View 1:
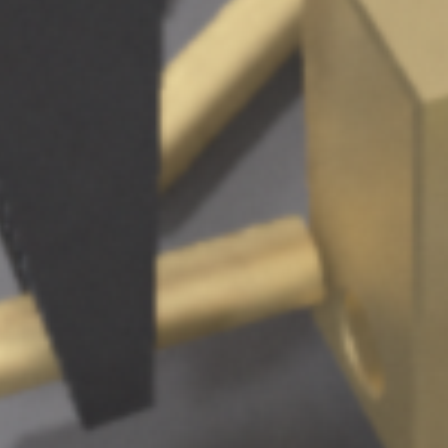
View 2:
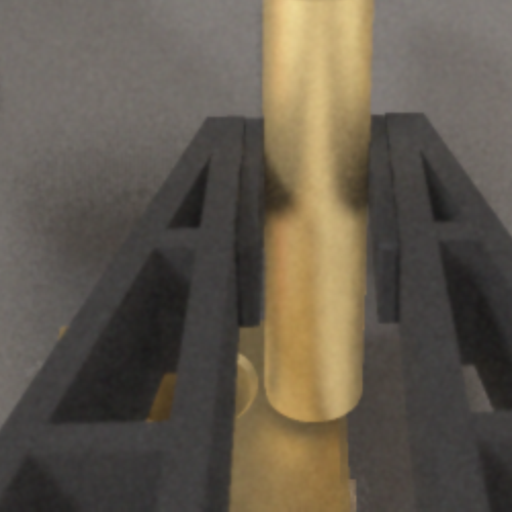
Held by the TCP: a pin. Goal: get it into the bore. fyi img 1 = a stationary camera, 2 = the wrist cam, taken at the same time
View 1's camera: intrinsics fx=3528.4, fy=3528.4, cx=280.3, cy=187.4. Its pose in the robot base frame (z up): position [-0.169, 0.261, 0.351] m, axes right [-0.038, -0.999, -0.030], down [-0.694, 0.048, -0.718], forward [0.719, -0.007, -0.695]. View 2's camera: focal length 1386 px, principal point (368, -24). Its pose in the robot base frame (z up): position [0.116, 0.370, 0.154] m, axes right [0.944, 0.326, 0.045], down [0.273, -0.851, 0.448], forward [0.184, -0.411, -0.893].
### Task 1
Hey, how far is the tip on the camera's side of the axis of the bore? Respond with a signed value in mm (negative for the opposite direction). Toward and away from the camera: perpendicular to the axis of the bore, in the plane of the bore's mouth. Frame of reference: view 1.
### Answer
-8.2
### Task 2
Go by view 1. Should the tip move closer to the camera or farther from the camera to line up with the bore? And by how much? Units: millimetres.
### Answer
8.2 mm closer
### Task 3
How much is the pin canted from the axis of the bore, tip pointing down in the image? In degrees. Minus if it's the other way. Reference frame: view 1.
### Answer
-0.2
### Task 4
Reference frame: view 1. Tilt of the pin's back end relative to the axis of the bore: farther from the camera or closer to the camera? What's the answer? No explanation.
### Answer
Farther
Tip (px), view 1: (308, 257)
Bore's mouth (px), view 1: (360, 342)
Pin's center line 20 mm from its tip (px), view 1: (163, 301)
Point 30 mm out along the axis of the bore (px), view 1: (139, 409)
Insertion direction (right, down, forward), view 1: [0.93, -0.27, 0.24]
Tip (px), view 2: (314, 387)
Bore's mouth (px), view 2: (195, 386)
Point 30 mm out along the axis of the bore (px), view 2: (181, 187)
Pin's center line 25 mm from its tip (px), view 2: (316, 218)
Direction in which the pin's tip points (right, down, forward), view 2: [-0.03, 0.91, 0.42]
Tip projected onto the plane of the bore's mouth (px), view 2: (314, 395)
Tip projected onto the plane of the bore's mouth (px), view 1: (317, 254)
